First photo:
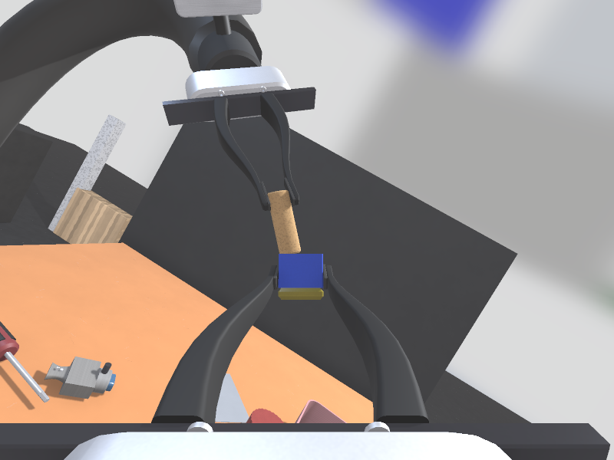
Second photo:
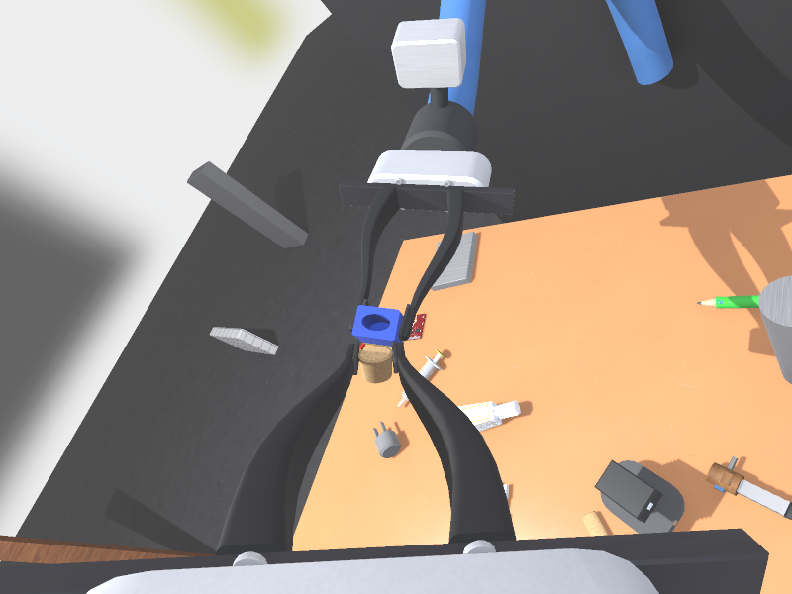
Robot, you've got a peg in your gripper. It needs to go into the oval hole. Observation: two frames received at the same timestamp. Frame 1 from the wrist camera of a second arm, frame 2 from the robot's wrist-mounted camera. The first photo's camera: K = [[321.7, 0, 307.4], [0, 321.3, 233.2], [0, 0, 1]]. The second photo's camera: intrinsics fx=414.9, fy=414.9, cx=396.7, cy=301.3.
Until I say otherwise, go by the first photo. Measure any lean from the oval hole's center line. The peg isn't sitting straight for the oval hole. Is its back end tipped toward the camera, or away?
Toward

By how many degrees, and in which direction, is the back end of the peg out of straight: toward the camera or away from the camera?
7°, toward the camera

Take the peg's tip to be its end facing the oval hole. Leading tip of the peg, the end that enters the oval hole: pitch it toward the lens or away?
Toward the lens

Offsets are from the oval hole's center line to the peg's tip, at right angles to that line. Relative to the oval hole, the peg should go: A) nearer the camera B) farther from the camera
A

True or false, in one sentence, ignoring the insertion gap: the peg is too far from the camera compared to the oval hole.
True, it is too far from the camera.

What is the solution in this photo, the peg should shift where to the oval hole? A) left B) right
B

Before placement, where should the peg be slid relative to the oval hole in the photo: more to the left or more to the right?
It should be slid more to the right.

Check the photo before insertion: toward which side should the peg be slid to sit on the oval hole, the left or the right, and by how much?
The right, 6.1 mm

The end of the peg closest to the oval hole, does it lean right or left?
It leans right.

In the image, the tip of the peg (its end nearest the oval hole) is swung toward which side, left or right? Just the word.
right

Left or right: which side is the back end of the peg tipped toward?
Left
